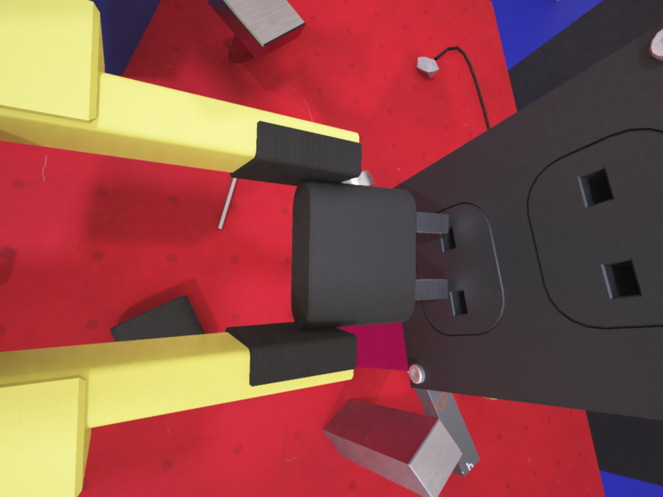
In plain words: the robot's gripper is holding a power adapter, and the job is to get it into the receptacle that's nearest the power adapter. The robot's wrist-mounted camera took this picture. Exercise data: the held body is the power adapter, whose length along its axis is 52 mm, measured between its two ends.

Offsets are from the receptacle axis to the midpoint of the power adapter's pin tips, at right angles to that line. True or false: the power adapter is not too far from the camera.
False
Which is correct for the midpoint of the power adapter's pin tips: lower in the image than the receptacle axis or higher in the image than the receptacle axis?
Higher
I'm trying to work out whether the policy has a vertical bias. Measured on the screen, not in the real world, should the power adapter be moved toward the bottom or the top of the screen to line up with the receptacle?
Bottom
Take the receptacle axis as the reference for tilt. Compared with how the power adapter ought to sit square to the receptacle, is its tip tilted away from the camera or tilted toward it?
Toward it
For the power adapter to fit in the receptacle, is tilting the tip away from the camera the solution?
Yes
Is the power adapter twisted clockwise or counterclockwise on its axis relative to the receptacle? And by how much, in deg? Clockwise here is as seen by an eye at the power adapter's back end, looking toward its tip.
Clockwise, 14°
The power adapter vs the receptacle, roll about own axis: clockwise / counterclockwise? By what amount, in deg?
Clockwise, 14°
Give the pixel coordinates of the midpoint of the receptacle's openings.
(452, 270)
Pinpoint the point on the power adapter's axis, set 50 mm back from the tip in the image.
(307, 254)
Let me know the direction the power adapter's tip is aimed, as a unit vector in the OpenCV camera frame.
[0.91, 0.02, 0.42]
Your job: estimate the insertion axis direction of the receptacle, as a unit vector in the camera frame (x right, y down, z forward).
[0.87, 0.03, 0.49]
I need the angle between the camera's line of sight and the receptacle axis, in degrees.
42°
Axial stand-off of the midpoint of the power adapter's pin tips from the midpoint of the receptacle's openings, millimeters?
1.9 mm
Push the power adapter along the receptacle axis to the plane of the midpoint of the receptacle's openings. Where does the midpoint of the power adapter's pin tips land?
(449, 256)
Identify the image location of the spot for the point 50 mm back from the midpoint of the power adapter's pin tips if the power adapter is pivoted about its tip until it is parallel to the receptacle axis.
(313, 253)
